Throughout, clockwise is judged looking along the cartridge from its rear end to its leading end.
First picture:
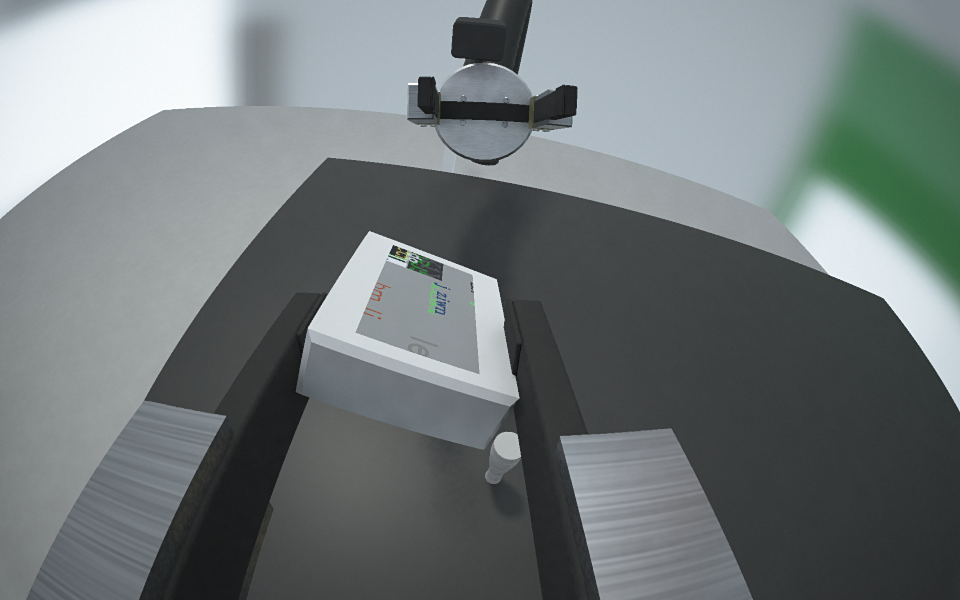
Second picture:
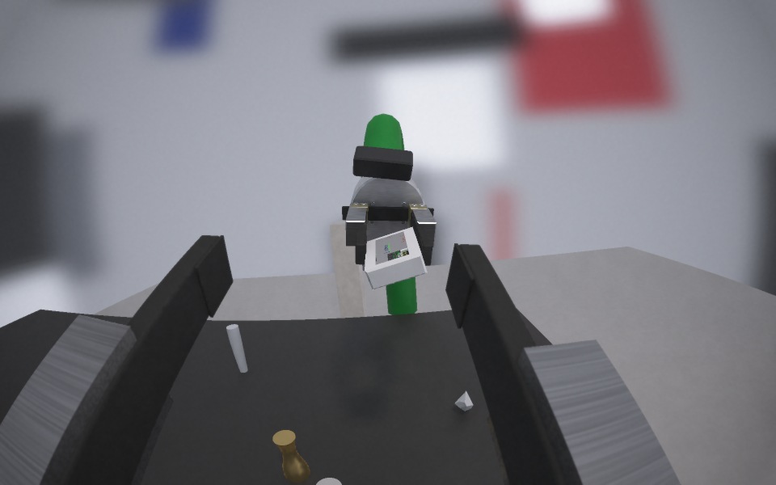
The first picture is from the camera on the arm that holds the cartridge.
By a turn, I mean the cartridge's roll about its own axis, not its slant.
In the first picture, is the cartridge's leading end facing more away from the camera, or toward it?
Away
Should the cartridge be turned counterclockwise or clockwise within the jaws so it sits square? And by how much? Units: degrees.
Counterclockwise, 20°
